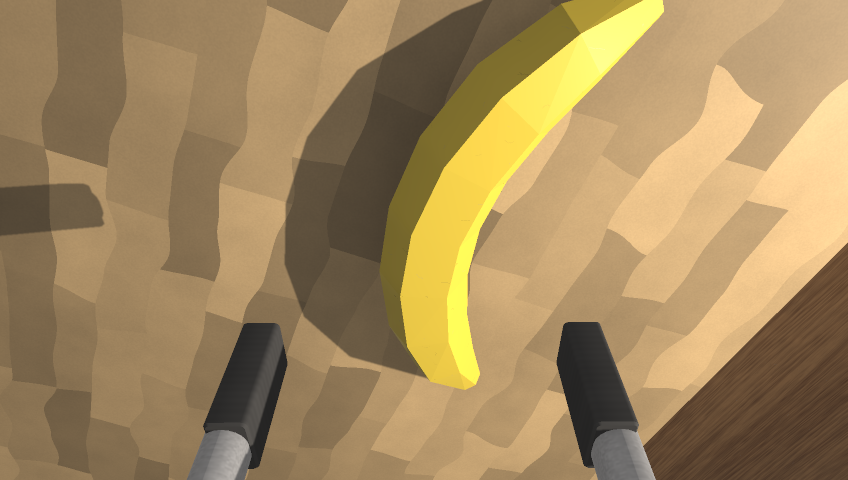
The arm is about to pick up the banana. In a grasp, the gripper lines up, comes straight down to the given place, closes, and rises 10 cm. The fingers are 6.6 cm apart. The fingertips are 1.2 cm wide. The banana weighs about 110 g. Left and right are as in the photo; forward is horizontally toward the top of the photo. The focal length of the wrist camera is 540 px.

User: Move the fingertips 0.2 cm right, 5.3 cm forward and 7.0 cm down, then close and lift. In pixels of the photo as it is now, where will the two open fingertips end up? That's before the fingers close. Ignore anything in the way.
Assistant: (318, 40) and (543, 39)

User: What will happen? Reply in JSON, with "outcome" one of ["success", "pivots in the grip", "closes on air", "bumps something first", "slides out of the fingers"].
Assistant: {"outcome": "bumps something first"}

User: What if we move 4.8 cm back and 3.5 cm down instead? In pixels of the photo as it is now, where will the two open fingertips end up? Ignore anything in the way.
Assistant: (326, 370) and (518, 370)
